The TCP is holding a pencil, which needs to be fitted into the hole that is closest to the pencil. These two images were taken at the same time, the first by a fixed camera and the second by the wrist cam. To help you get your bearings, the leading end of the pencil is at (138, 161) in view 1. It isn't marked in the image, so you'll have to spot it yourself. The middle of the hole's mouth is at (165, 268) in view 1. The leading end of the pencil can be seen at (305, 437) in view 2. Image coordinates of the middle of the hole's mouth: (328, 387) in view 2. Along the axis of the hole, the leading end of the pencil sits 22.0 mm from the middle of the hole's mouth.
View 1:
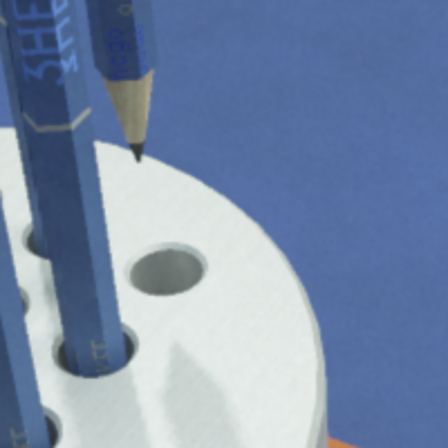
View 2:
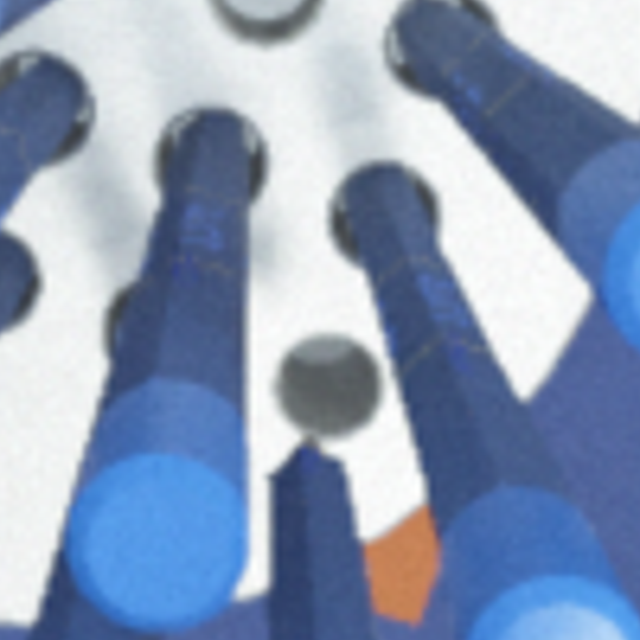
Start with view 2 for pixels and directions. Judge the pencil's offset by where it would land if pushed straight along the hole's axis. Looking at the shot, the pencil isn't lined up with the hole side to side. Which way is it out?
Left

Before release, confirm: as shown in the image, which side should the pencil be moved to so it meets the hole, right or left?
Right

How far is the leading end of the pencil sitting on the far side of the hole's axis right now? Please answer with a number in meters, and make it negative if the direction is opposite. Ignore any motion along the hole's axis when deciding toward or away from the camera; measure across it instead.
-0.0014

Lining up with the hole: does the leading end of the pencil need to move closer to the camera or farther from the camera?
farther
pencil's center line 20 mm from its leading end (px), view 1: (123, 39)
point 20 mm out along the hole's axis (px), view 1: (152, 160)
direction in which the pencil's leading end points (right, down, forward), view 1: [0.14, 0.78, 0.61]
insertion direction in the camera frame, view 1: [0.14, 0.78, 0.61]
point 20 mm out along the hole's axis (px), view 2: (336, 441)
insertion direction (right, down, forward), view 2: [0.02, -0.20, 0.98]
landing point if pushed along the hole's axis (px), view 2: (299, 377)
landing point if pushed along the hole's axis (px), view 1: (154, 281)
